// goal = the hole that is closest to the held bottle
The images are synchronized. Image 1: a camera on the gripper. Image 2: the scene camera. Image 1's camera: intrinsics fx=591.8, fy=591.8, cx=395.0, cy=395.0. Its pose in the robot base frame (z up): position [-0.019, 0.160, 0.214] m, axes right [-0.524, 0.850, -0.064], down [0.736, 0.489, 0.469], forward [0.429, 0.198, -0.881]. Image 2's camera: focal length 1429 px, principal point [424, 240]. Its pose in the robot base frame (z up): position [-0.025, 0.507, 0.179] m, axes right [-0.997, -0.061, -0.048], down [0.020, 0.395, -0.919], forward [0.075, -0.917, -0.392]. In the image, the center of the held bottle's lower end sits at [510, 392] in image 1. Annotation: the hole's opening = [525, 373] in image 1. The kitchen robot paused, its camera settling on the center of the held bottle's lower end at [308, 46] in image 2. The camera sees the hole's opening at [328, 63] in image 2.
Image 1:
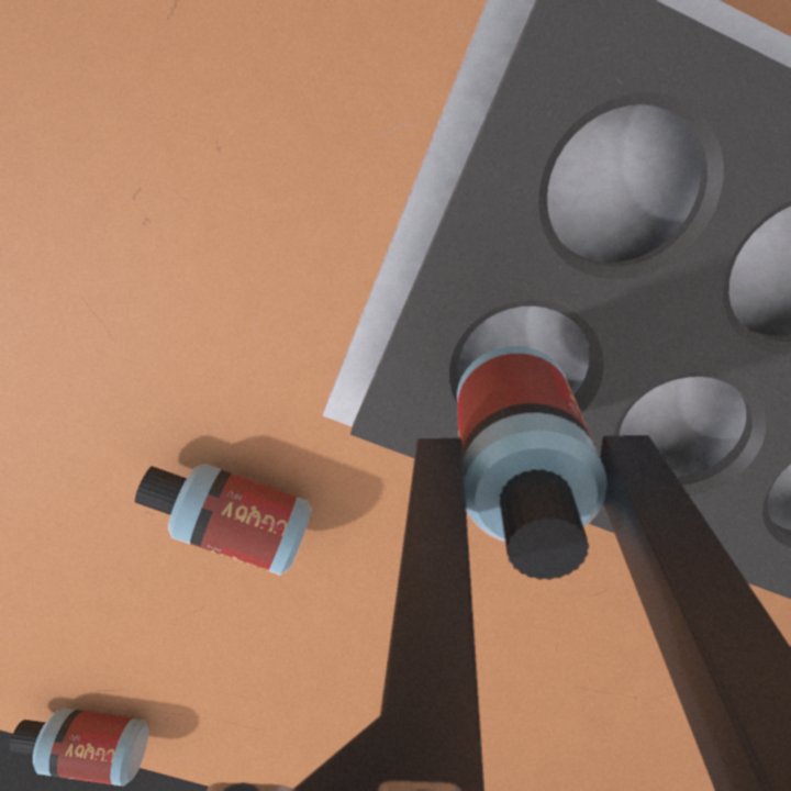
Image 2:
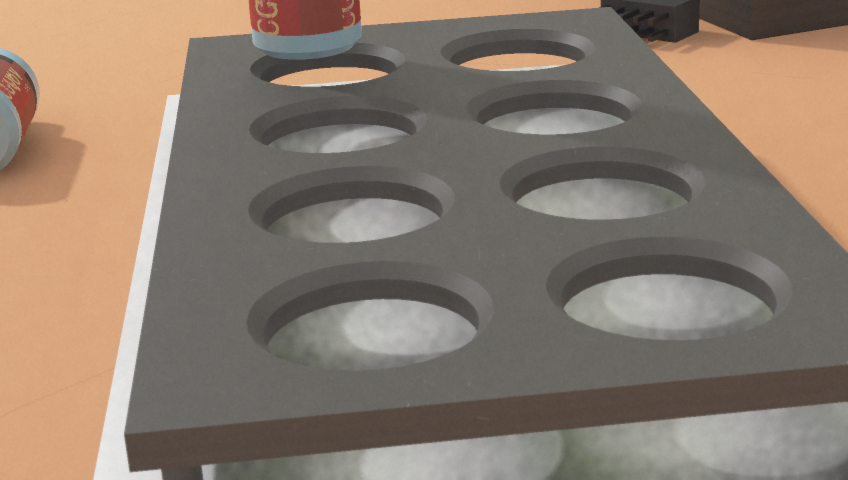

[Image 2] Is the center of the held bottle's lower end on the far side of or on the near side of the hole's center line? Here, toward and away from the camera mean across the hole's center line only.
far side

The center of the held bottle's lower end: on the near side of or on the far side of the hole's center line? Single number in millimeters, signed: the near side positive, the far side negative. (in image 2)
-2

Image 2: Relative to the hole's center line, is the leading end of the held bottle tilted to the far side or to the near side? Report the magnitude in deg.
0°

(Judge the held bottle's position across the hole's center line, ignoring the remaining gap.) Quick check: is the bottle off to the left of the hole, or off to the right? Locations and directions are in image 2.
It's off to the left.

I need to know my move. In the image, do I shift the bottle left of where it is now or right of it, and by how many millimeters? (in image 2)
Right of it, 4 mm

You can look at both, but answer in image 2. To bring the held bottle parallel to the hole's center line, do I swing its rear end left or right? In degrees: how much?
0°

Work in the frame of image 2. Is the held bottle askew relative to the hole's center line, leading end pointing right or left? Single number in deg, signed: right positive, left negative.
0
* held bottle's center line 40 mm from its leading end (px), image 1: [537, 508]
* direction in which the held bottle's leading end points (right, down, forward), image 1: [0.06, -0.47, 0.88]
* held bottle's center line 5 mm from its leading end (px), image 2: [306, 24]
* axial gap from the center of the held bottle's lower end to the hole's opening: 3 mm
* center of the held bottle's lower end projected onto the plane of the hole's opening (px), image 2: [309, 62]
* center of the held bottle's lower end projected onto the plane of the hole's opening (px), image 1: [509, 384]
